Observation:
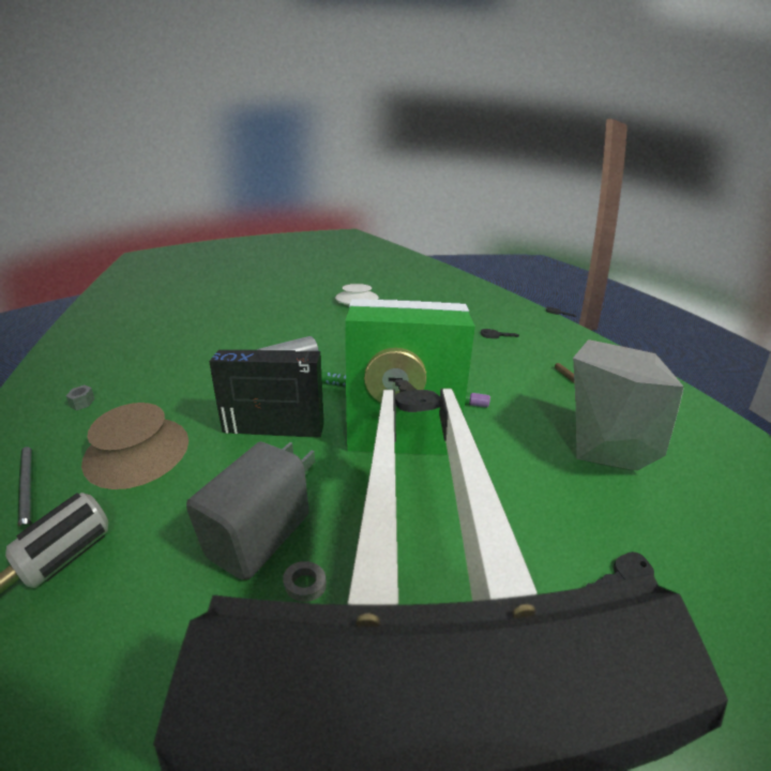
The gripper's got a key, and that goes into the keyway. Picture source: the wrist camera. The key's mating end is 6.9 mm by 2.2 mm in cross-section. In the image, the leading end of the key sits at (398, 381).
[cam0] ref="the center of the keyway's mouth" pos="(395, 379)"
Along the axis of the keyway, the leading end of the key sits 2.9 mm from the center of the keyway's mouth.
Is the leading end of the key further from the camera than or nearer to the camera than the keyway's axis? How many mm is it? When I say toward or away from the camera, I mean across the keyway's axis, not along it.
Nearer, 0.6 mm

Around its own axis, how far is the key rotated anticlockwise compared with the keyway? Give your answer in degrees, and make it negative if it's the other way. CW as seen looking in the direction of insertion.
3

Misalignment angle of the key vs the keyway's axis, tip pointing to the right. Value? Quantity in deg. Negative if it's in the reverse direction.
-16

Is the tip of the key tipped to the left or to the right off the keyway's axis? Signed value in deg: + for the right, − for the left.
-16

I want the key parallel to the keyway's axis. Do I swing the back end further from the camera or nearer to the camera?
Further

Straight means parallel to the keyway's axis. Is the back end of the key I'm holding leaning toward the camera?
Yes.
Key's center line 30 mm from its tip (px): (417, 400)
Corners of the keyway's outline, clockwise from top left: (388, 377), (402, 378), (402, 382), (388, 381)
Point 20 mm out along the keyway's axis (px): (394, 400)
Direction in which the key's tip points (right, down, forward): [-0.25, -0.27, 0.93]
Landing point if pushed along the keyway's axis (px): (398, 378)
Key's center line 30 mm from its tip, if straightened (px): (398, 414)
